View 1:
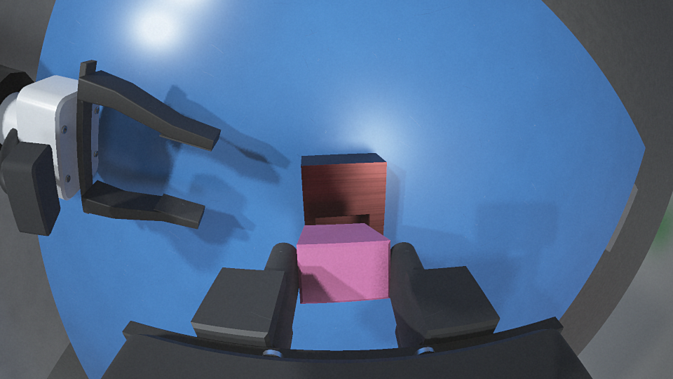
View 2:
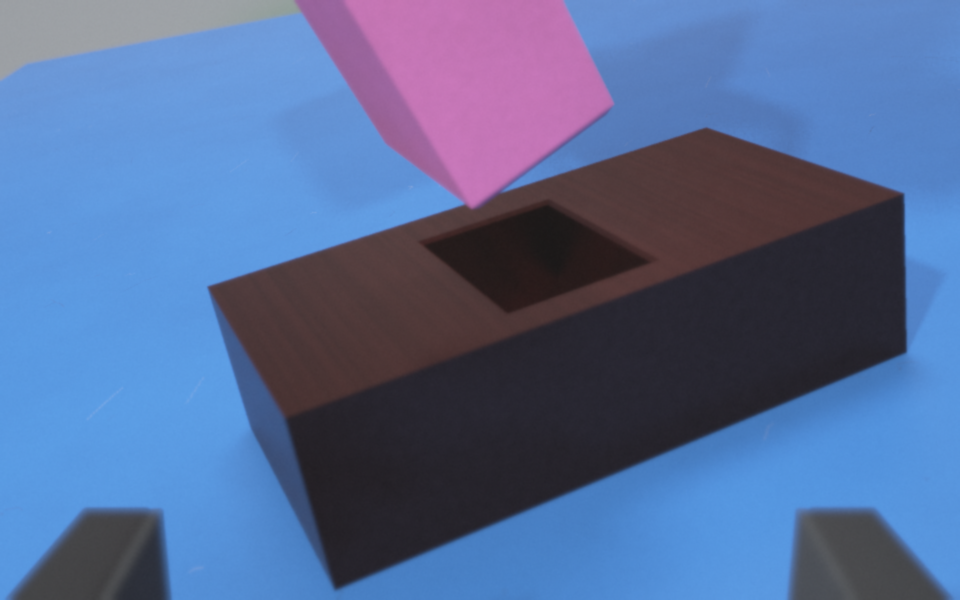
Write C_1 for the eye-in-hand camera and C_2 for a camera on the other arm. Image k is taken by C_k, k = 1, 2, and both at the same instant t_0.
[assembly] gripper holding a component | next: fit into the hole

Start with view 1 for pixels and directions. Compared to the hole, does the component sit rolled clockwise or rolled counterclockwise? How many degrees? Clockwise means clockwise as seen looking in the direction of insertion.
Clockwise, 1°

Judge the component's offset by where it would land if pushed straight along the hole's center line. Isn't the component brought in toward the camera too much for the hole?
Yes

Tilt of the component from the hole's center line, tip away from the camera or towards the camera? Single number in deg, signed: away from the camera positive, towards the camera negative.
+20
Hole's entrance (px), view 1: x=342, y=232
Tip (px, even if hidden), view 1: x=335, y=243
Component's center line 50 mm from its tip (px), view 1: x=342, y=266
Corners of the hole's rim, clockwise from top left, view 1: x=315, y=218, x=368, y=214, x=367, y=245, x=317, y=249
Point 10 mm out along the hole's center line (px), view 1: x=344, y=240
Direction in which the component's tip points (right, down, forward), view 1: [-0.07, 0.01, 1.00]
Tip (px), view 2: x=493, y=132
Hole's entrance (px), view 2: x=530, y=250
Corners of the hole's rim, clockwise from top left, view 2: x=422, y=241, x=547, y=200, x=653, y=259, x=509, y=311
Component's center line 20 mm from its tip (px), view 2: x=426, y=15
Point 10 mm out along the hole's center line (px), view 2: x=520, y=192
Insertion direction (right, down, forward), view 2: [0.17, 0.89, 0.42]
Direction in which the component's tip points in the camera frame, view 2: [0.46, 0.72, 0.52]
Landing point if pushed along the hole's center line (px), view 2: x=519, y=274
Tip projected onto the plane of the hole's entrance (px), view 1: x=331, y=226
